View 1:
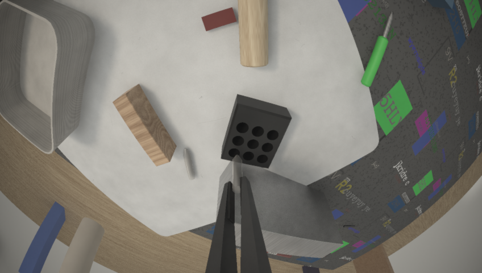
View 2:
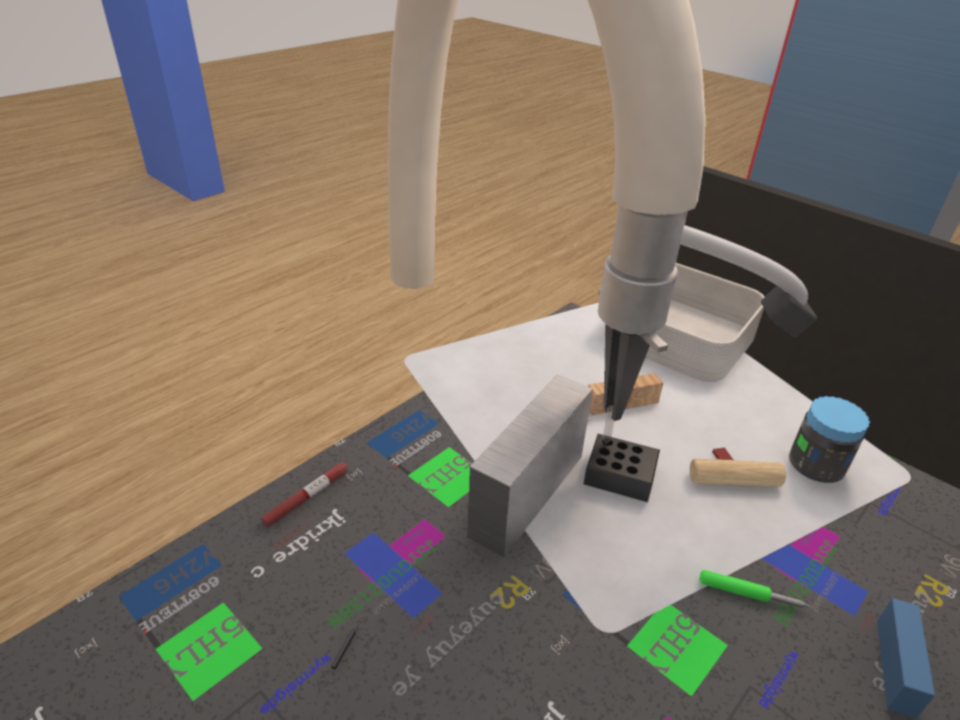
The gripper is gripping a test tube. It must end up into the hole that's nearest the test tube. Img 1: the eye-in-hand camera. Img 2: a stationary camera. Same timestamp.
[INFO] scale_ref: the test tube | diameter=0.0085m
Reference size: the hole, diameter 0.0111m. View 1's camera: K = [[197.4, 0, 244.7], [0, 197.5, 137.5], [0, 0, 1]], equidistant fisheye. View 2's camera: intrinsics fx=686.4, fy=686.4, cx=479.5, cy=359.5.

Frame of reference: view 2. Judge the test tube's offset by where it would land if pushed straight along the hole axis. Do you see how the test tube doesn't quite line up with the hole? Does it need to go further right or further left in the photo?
It needs to go further right.
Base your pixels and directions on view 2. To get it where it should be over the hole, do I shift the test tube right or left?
right
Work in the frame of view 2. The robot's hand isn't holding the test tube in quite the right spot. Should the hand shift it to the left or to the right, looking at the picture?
It should shift it to the right.
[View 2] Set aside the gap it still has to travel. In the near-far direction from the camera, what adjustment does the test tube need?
Move it farther from the camera.
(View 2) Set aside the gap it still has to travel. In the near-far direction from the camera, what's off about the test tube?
It's too near the camera.
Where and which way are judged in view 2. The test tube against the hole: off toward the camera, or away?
toward the camera
